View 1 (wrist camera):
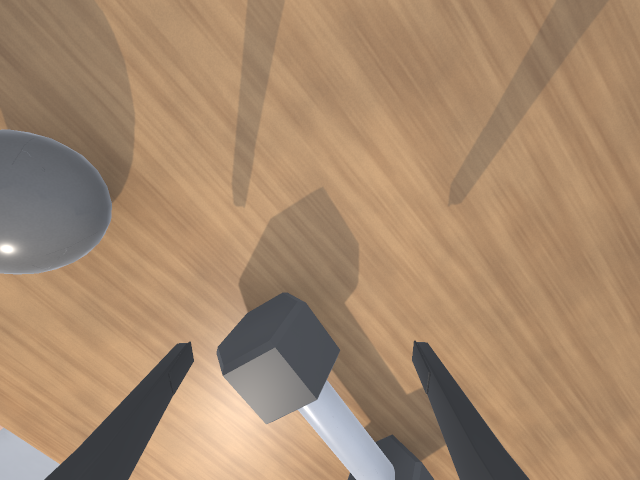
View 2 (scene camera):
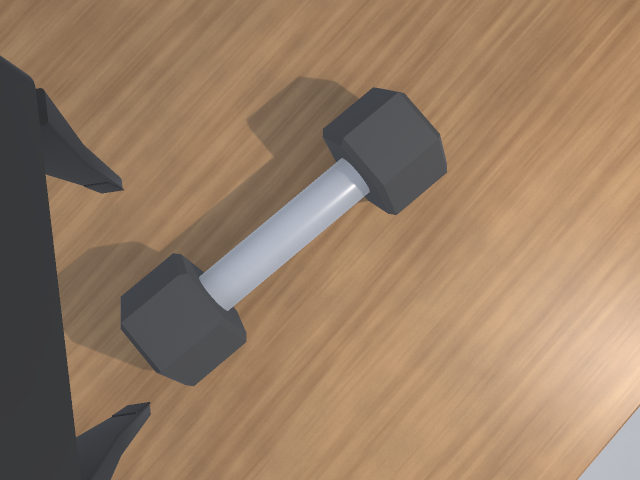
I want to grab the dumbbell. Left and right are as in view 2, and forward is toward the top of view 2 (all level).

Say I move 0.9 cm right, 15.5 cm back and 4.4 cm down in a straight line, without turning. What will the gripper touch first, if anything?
The dumbbell
